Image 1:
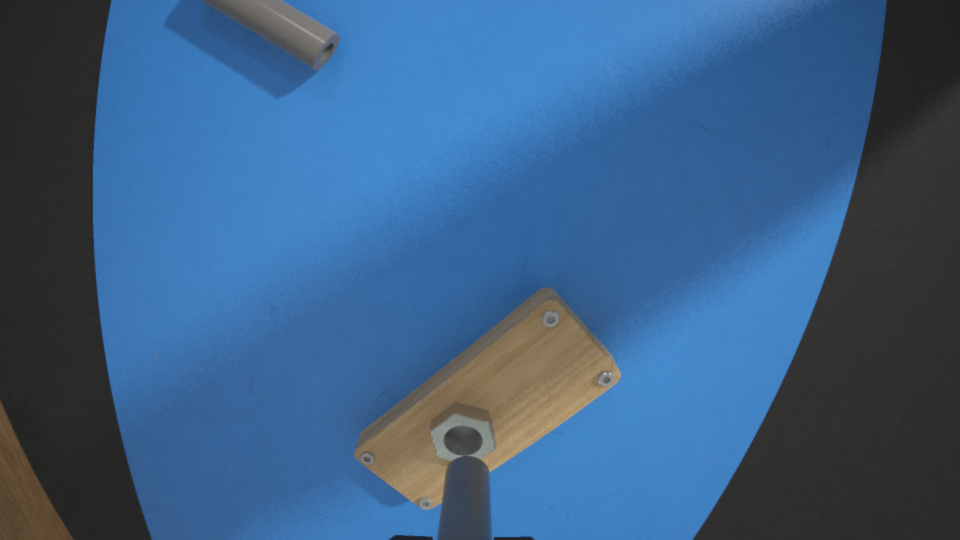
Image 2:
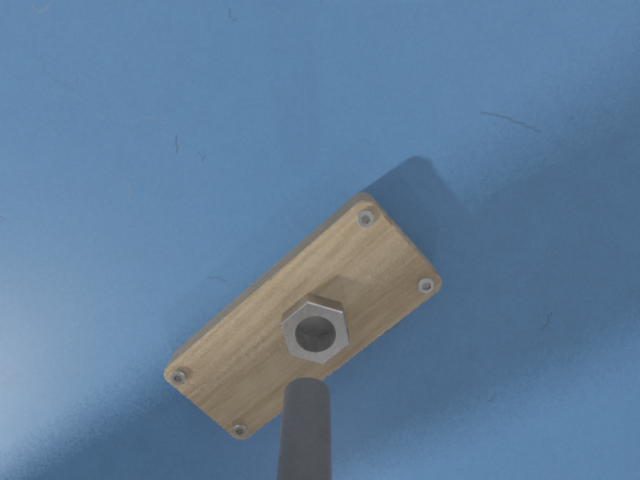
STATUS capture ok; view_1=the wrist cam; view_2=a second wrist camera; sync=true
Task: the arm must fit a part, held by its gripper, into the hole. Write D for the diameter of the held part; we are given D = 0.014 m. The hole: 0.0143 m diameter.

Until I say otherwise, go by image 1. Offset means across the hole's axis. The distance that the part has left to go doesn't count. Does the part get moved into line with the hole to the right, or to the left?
left
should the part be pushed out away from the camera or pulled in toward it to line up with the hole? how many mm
pushed out away from the camera, 6 mm
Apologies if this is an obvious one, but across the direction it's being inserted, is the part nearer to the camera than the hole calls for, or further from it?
nearer
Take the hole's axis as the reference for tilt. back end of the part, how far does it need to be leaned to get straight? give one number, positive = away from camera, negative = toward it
+12°
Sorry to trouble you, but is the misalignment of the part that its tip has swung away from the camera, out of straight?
Yes
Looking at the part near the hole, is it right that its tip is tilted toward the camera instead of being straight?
No
